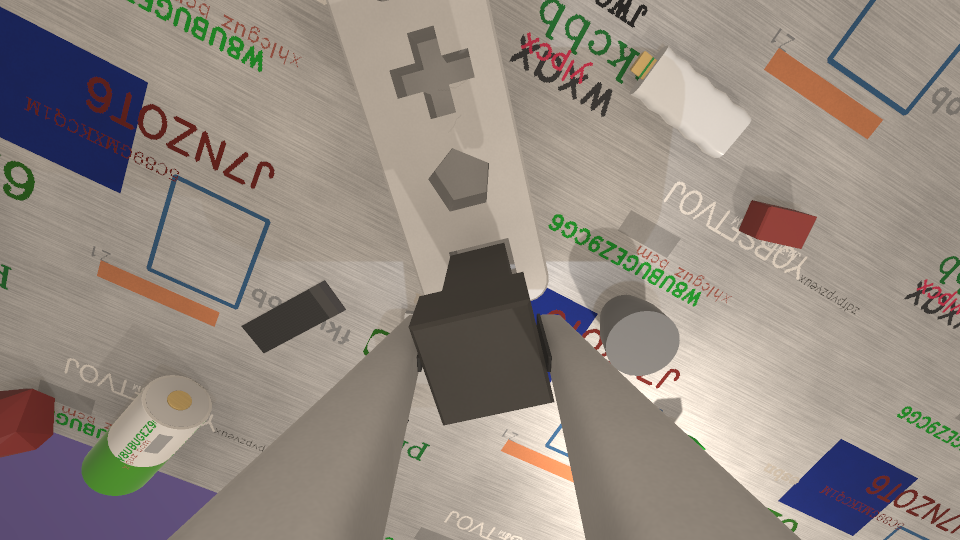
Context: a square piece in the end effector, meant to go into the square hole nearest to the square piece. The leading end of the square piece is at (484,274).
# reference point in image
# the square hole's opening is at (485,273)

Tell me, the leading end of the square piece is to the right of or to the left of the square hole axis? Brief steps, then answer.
Leading end at (484,274), square hole at (485,273)
Gap along the axis ≈ 6.2 mm
Pushed straight in, it lands at (484,269)
Its miss has a component of 1.8 px to the left
Scale that way ≈ 2.33 px/mm
Offset = 1.8 / 2.33 = 0.8 mm
Final answer: left
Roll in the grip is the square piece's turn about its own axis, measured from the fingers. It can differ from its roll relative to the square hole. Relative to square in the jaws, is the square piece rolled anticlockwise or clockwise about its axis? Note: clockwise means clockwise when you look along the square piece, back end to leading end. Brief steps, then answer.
Across its leading end, its midline runs from (457,280) to (510,268)
Square in the fingers, that would run from (456,274) to (511,274)
So it's rolled about 14° anticlockwise
Final answer: anticlockwise
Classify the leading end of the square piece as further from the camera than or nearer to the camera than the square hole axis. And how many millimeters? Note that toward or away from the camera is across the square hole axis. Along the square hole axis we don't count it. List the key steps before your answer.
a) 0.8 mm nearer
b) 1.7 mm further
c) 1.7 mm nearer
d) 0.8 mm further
Leading end at (484,274), square hole at (485,273)
Gap along the axis ≈ 6.2 mm
Pushed straight in, it lands at (484,269)
Its miss has a component of 3.7 px nearer to the camera
Scale that way ≈ 2.19 px/mm
Offset = 3.7 / 2.19 = 1.7 mm
Final answer: c
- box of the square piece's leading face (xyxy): [450, 242, 516, 304]
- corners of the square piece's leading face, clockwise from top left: (450,255), (504,242), (516,292), (464,304)
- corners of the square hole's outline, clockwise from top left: (448,252), (508,237), (521,293), (464,306)
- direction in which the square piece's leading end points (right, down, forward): [0.00, -0.35, 0.94]
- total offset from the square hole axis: 1.9 mm
